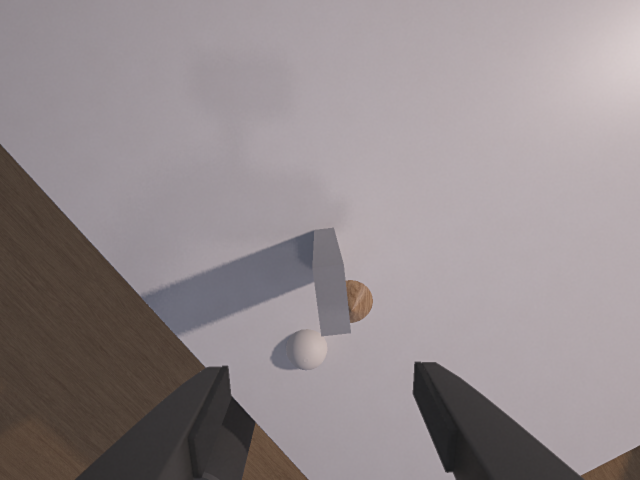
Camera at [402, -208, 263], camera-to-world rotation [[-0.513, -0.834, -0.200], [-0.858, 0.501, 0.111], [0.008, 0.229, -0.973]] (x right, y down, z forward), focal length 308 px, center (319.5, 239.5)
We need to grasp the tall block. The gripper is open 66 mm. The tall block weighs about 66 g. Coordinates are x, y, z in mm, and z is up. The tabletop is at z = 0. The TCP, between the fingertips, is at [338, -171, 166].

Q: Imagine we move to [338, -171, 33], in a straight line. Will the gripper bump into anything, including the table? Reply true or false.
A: true

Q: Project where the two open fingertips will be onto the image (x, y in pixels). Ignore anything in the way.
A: [277, 266] and [361, 264]

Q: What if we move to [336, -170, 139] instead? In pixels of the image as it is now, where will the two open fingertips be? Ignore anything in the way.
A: [247, 345] and [395, 341]

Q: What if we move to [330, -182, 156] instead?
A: [271, 364] and [438, 361]
